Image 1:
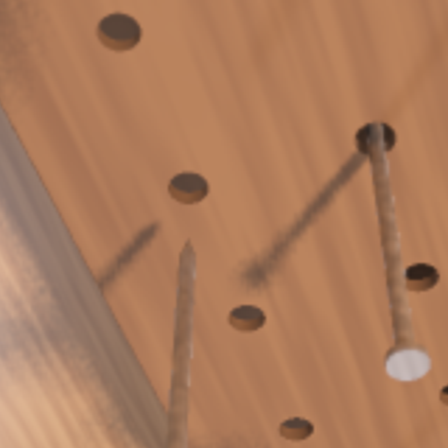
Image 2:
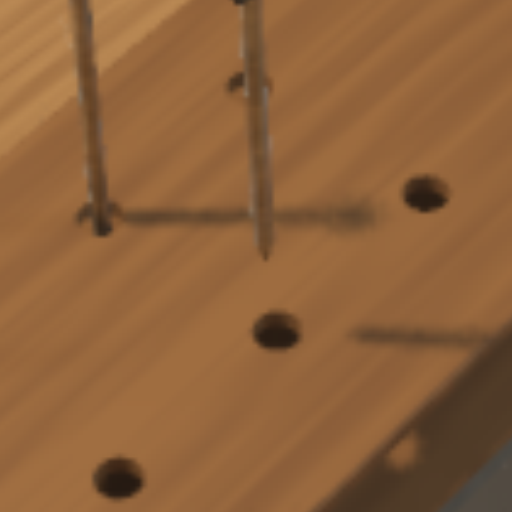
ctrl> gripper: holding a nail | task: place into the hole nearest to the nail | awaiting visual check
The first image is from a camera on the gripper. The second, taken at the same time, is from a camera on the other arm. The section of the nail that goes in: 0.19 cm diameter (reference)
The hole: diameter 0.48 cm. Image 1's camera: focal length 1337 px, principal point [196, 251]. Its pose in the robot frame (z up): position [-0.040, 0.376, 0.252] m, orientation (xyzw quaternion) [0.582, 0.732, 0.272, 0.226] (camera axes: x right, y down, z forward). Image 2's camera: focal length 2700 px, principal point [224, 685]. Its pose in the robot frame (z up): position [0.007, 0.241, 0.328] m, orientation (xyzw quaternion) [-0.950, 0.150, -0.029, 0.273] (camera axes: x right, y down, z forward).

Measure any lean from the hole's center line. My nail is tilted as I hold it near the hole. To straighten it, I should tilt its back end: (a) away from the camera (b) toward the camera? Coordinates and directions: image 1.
a
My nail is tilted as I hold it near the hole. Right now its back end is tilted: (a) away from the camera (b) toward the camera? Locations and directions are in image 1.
b
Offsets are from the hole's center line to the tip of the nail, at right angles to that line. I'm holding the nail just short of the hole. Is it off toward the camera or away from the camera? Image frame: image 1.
It's off toward the camera.
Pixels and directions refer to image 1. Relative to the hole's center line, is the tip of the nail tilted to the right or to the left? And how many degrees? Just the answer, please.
Right, 1°
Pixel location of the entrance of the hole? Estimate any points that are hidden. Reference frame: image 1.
[188, 188]
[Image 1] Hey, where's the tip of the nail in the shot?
[188, 240]
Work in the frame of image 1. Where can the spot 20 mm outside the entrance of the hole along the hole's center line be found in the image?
[185, 307]
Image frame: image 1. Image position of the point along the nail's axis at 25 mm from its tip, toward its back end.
[178, 404]
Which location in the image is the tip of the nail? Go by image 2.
[265, 260]
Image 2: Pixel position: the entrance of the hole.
[277, 330]
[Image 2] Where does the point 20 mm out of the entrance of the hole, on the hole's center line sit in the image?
[275, 185]
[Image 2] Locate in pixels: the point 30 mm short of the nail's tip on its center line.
[252, 26]
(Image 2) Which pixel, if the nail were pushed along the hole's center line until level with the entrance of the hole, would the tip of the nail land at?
[267, 333]
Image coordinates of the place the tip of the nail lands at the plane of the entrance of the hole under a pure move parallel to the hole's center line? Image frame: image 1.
[190, 181]
